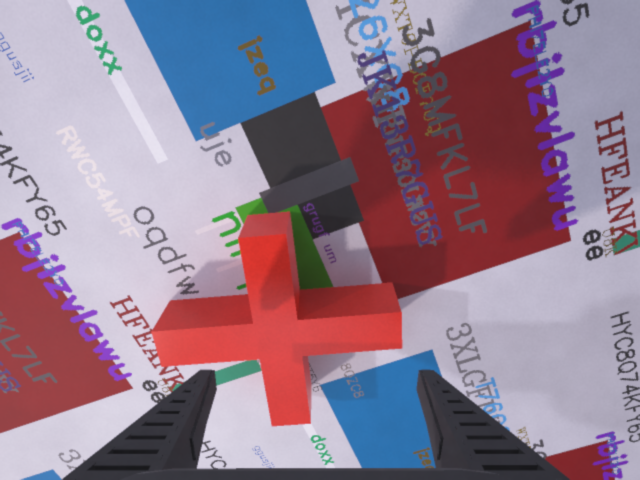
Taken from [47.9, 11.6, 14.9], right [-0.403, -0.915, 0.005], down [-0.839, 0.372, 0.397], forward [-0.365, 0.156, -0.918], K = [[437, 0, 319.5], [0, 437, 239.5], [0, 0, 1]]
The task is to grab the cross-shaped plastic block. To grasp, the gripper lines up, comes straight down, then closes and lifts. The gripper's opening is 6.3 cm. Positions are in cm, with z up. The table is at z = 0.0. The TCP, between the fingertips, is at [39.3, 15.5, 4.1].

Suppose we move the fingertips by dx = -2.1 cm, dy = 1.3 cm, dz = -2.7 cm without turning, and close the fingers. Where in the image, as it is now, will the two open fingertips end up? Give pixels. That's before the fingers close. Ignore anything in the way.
[227, 380] and [388, 380]

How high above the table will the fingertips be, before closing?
1.4 cm

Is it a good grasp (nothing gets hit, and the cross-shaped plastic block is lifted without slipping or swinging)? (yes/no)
yes
